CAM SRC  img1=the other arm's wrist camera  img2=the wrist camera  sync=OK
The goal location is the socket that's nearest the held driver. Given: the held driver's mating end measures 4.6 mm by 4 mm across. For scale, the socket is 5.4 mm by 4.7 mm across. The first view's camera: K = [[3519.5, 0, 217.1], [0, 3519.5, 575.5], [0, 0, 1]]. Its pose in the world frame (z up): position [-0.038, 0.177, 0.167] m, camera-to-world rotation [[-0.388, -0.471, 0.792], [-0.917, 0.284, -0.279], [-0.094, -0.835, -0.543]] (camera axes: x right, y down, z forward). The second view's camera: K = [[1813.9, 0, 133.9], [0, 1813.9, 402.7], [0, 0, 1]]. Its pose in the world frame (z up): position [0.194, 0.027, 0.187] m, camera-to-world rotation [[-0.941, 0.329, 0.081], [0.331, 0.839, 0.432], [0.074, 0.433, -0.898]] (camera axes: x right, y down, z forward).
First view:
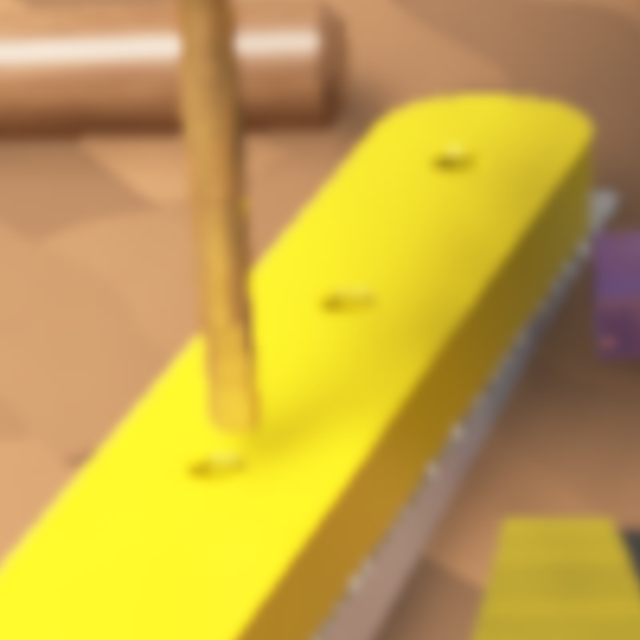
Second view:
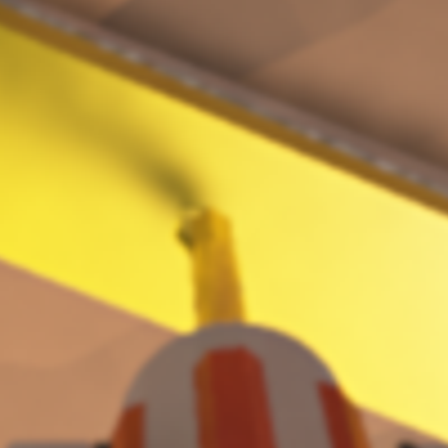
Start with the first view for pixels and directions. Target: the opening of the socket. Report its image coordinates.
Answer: (214,468)

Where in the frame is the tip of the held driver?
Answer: (234,425)

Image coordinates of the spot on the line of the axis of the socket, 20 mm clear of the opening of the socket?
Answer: (198,245)

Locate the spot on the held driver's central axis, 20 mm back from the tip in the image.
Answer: (219,198)

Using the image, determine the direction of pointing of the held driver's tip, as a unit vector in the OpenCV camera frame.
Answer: [0.07, 0.88, 0.48]

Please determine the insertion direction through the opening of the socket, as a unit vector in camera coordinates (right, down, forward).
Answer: [0.07, 0.88, 0.48]

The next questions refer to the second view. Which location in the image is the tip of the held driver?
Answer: (210,228)

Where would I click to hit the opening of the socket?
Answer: (200,232)

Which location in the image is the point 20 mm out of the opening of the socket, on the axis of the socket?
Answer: (208,303)

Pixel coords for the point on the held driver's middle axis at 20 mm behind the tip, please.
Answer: (219,300)

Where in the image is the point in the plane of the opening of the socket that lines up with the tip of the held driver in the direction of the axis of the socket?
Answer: (208,214)

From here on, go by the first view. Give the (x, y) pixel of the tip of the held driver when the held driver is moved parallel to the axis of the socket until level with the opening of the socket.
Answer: (238,470)

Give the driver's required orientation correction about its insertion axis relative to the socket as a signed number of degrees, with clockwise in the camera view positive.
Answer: 23.3°

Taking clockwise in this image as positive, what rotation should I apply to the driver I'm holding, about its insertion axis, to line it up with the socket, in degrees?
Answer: +23.3°

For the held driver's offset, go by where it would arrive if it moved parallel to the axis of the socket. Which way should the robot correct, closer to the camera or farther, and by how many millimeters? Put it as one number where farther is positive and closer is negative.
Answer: +0.7 mm

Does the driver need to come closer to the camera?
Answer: No.

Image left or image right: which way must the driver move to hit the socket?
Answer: Image left

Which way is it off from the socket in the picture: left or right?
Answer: Right

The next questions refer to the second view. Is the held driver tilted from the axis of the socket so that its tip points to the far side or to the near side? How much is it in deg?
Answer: 0.0°

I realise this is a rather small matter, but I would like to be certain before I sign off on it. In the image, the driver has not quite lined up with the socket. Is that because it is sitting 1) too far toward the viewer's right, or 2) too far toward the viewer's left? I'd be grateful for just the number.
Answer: 1

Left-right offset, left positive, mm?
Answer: -1.0 mm
